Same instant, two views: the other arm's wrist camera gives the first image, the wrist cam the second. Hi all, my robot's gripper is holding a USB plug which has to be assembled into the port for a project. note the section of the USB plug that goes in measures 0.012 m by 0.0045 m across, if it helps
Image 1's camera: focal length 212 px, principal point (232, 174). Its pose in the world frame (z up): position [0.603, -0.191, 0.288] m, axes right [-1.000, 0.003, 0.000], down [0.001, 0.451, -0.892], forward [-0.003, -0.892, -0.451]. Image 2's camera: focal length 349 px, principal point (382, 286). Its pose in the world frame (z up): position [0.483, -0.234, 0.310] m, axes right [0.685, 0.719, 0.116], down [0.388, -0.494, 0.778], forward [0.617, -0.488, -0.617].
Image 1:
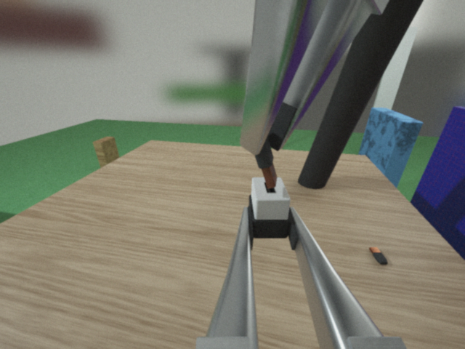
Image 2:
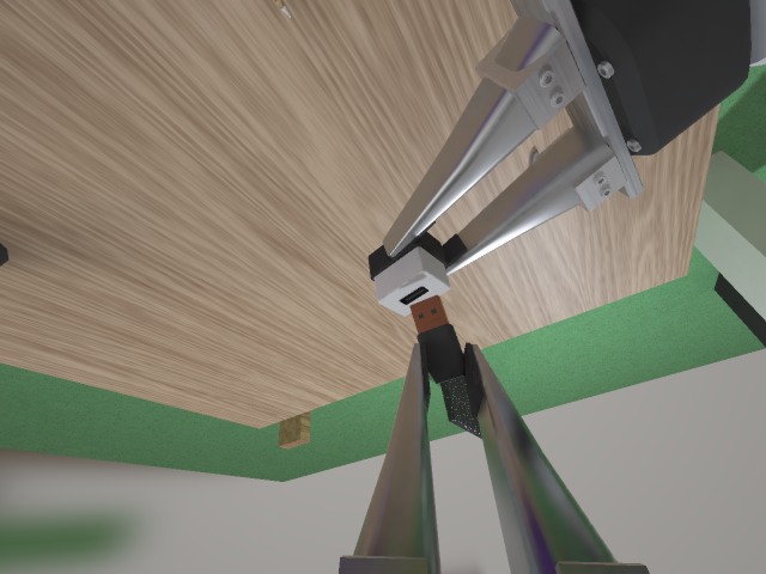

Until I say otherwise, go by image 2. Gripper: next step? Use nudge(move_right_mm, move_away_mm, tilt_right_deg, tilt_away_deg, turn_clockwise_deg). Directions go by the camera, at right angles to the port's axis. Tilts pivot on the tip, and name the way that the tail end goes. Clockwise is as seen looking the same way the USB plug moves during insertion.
nudge(-3.7, 2.7, -5, -20, -14)

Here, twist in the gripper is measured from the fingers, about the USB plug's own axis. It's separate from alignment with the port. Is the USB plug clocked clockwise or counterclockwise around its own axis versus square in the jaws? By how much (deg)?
25° counterclockwise

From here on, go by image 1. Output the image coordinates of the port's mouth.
(269, 187)

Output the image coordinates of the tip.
(272, 182)

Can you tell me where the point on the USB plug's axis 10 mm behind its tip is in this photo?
(267, 166)

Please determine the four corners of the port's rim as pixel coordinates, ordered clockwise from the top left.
(263, 182), (272, 182), (276, 193), (266, 193)

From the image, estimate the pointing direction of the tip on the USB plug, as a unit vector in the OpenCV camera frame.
[0.33, 0.88, 0.34]

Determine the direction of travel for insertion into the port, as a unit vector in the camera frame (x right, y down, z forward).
[0.00, 0.89, 0.45]

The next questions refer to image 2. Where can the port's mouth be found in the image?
(414, 295)

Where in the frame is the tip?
(424, 300)

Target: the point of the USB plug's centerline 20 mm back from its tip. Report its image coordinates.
(441, 350)

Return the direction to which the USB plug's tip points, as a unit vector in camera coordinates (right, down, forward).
[-0.27, -0.91, 0.33]

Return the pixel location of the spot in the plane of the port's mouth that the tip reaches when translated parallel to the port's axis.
(422, 289)

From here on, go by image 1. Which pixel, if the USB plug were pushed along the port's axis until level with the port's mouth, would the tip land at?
(271, 191)
